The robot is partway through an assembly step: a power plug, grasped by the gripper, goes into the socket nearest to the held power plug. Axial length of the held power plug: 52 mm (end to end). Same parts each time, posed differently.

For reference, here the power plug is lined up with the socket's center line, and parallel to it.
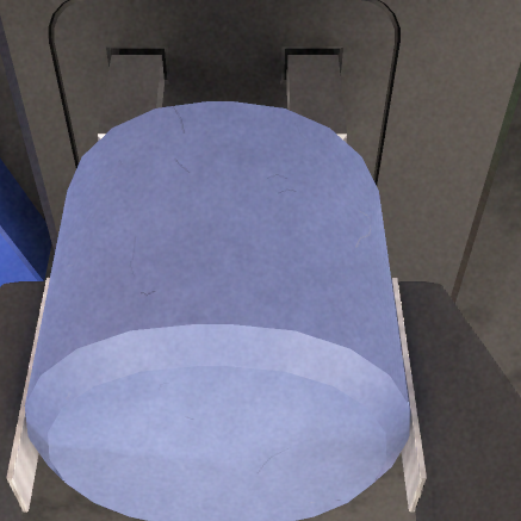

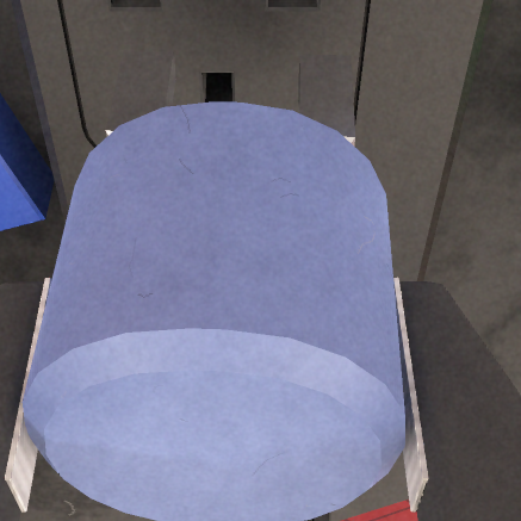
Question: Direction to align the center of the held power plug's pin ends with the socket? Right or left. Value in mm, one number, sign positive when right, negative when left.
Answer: -3.4
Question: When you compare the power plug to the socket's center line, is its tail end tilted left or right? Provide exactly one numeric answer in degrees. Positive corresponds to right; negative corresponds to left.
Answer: -2
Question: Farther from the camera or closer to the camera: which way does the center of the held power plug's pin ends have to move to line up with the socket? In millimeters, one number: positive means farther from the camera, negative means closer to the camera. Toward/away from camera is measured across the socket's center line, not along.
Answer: -0.6

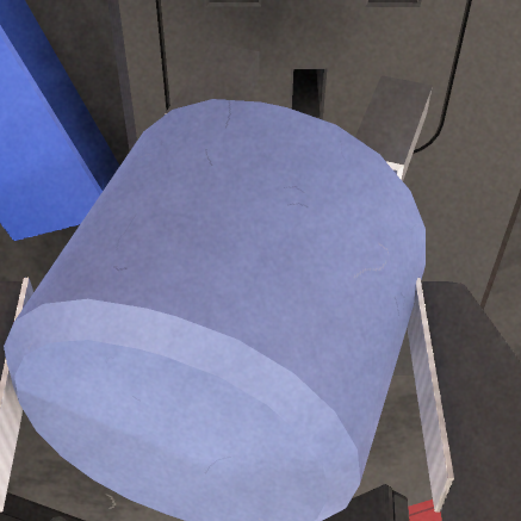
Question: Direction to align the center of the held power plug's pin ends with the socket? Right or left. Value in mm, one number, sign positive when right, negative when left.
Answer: +0.2
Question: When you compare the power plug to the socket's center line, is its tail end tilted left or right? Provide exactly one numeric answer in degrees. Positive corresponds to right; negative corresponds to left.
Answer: -19
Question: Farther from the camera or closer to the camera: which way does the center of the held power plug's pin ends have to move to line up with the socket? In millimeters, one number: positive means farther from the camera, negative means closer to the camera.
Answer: -2.3

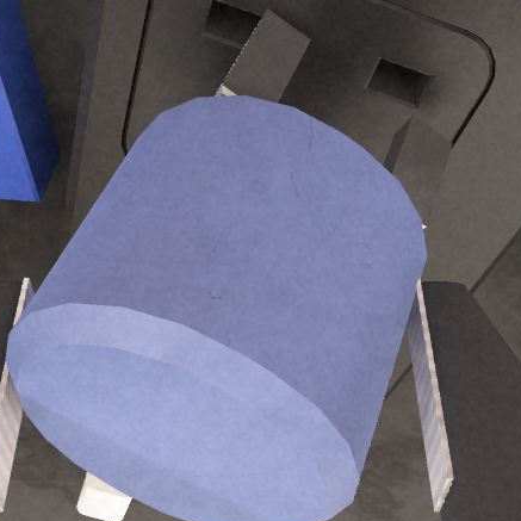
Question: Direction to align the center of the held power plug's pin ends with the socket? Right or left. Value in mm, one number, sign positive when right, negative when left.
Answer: -3.5
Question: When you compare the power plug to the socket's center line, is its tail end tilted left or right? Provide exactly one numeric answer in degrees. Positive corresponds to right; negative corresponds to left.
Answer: -11
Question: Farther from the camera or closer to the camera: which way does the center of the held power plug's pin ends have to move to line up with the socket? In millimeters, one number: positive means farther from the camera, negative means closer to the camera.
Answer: -1.1

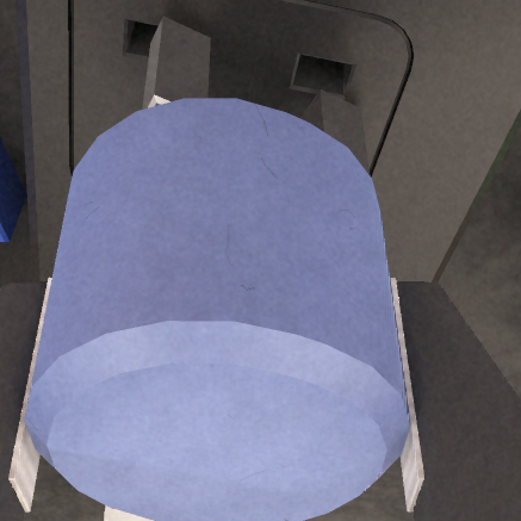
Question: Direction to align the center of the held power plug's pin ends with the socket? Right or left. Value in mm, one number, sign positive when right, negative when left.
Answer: 0.0
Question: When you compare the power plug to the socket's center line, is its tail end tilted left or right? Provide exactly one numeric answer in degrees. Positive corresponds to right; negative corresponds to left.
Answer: +4
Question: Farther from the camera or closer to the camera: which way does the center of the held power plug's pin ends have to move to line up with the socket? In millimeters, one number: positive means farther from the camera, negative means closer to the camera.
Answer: -0.2
